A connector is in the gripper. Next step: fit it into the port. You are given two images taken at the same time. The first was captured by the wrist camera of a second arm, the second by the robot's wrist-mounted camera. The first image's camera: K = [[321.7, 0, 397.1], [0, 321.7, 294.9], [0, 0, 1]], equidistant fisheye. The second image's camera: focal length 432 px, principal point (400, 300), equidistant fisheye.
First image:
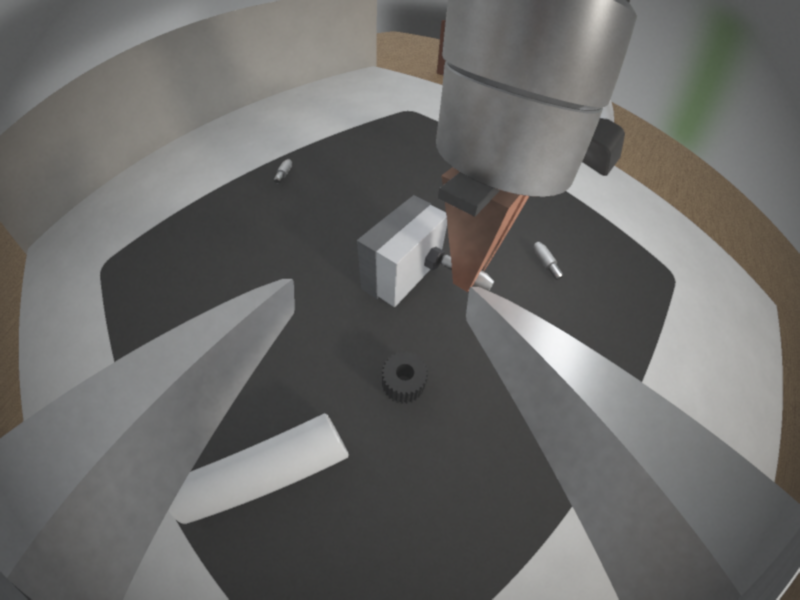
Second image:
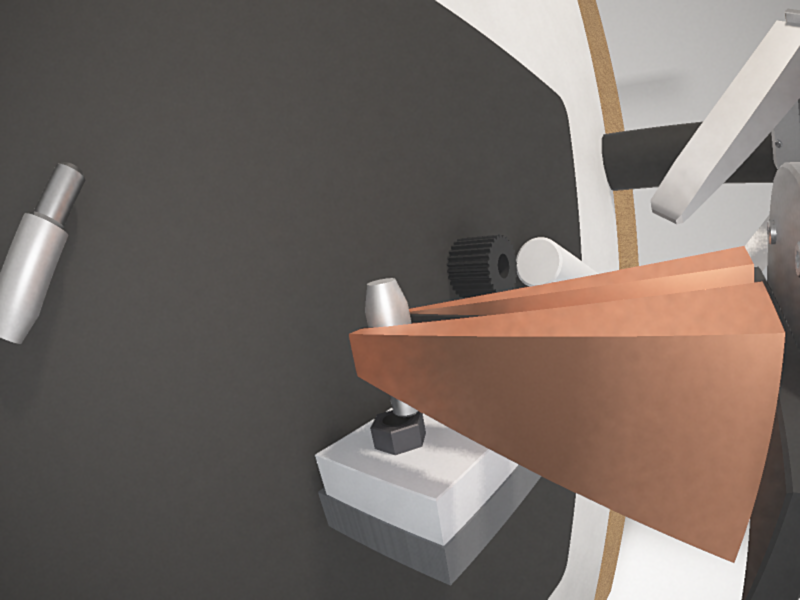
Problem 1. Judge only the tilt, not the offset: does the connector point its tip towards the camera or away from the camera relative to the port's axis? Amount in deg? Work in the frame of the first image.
towards, 1°

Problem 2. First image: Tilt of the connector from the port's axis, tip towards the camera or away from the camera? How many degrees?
towards, 1°

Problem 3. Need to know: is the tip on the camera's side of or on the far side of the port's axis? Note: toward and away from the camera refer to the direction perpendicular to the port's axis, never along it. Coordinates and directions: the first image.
camera's side

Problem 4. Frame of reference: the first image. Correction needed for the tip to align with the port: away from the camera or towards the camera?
away

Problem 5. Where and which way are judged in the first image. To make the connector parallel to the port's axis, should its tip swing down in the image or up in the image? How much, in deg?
up, 1°
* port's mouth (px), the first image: (438, 261)
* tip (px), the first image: (442, 259)
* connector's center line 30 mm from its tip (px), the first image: (479, 279)
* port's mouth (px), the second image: (396, 418)
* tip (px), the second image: (407, 412)
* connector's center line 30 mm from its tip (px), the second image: (387, 315)
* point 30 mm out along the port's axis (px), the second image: (378, 324)
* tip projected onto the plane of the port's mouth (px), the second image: (408, 421)
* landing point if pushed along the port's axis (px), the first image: (439, 257)

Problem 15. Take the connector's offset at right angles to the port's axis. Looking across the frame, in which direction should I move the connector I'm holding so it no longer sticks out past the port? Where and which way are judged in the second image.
To the left.
